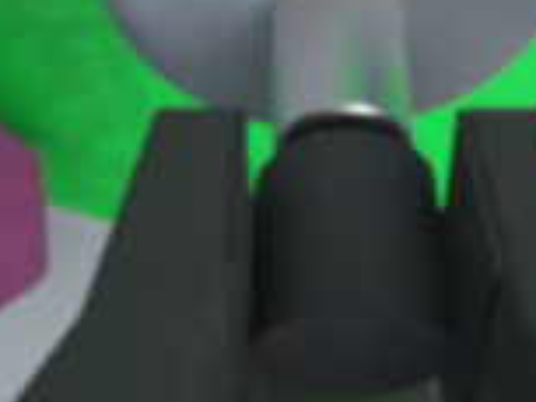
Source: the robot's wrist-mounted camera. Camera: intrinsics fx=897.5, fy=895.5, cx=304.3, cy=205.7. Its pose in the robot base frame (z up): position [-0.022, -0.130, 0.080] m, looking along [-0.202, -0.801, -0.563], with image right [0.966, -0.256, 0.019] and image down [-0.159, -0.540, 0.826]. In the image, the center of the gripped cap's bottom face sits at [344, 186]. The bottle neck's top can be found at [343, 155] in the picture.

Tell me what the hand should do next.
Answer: It's lined up and straight, so slide it straight on.

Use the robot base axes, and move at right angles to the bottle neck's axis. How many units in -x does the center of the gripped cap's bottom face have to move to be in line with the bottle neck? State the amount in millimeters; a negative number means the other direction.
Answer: 0.0

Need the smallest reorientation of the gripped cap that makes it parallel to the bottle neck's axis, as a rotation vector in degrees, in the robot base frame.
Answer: [0, 0, 0]

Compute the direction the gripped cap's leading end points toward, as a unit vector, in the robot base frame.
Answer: [0.01, 0.00, -1.00]

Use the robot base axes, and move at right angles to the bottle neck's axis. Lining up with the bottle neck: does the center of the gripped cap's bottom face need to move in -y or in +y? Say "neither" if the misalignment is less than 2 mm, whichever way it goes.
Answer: neither

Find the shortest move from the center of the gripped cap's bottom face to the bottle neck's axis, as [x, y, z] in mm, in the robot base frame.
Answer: [0.0, -0.1, 0.0]
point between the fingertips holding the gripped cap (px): [346, 221]
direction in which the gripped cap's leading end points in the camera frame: [-0.01, -0.82, 0.57]
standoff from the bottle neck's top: 3.4 mm
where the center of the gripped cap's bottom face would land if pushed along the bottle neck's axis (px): [343, 154]
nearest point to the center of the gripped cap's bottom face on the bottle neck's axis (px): [345, 186]
